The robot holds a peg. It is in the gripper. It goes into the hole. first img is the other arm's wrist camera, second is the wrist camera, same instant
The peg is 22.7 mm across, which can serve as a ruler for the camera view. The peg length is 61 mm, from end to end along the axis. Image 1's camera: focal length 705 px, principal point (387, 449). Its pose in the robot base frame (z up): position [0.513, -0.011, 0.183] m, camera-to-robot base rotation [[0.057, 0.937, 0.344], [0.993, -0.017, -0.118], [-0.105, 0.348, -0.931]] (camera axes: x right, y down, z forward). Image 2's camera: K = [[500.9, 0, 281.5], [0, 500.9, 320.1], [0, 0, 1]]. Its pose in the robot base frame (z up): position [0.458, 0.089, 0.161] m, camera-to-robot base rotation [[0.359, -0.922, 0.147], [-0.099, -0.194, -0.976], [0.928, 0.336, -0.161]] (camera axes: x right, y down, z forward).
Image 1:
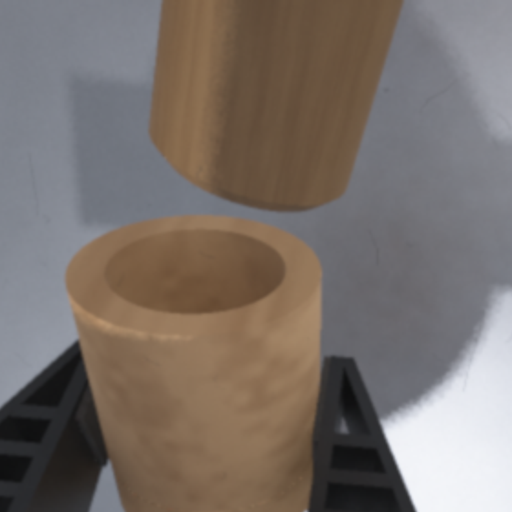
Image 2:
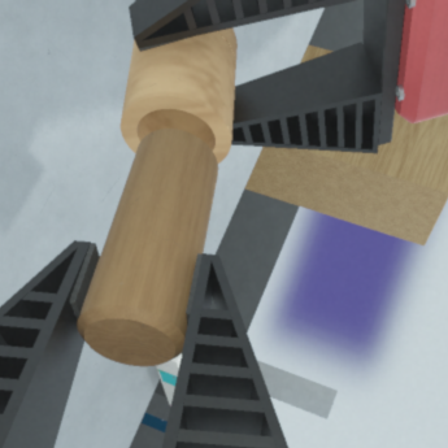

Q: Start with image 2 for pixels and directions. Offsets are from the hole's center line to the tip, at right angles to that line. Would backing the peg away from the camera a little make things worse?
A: No
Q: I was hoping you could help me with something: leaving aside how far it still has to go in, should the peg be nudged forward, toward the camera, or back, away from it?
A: back
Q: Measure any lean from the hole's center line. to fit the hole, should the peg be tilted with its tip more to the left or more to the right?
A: left
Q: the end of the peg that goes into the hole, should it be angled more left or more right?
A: left
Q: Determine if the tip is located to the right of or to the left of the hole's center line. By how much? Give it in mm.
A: 1.3 mm right
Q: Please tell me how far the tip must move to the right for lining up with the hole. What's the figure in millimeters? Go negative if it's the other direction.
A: -1.3
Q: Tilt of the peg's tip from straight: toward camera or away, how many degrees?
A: Away, 13°
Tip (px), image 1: (249, 169)
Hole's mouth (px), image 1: (197, 267)
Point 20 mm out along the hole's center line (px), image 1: (180, 112)
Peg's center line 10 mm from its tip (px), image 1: (267, 80)
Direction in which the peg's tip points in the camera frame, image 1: [-0.32, 0.70, 0.64]
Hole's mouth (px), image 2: (176, 137)
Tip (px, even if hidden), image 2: (179, 160)
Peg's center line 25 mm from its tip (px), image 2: (162, 223)
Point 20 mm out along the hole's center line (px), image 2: (170, 192)
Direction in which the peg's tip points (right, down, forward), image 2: [0.05, -0.82, 0.57]
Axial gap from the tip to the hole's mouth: 16.0 mm
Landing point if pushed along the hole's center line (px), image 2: (183, 115)
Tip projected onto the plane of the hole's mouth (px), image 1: (255, 292)
